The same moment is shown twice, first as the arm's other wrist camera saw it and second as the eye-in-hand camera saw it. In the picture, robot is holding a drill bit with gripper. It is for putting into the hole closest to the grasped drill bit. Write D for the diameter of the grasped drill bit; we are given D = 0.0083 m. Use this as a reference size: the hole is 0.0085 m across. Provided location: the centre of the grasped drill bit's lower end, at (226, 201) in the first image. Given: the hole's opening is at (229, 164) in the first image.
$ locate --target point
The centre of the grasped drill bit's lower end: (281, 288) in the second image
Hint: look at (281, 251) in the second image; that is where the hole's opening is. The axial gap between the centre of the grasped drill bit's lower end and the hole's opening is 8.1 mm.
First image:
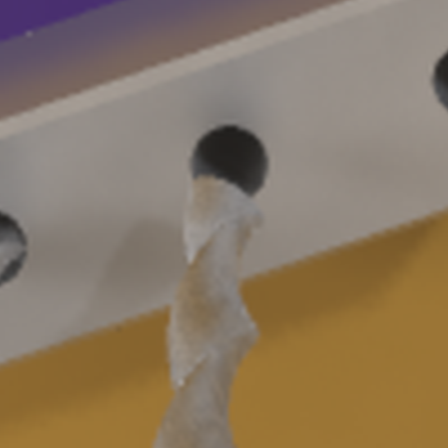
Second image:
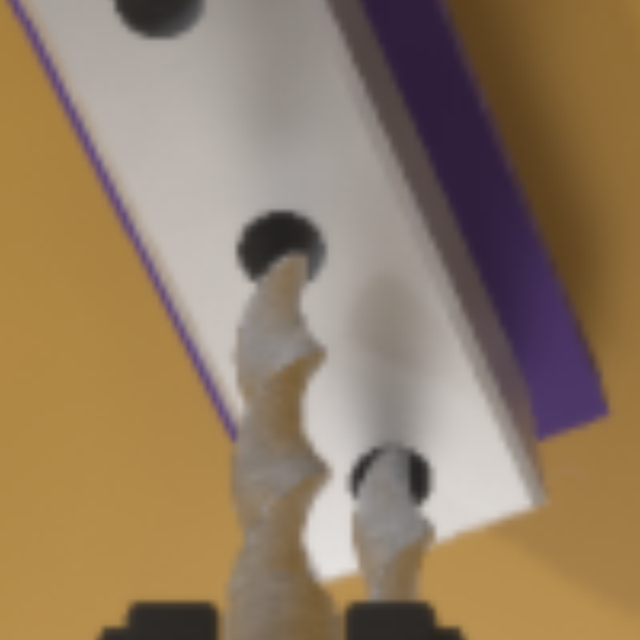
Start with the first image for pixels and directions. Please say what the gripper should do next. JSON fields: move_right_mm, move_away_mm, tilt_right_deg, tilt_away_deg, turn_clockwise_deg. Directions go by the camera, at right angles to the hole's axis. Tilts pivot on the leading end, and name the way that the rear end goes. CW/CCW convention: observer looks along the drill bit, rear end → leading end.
{"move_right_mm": 0.0, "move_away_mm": 0.0, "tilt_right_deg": 0, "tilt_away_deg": 0, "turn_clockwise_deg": 0}
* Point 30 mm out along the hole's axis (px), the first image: (214, 319)
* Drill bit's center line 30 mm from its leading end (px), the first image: (210, 372)
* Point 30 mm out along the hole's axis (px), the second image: (281, 402)
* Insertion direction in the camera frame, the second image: [0.00, -0.50, 0.87]
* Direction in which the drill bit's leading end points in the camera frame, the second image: [0.00, -0.50, 0.87]
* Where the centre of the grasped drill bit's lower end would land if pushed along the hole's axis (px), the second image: (281, 251)
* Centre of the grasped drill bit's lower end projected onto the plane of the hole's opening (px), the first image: (229, 164)
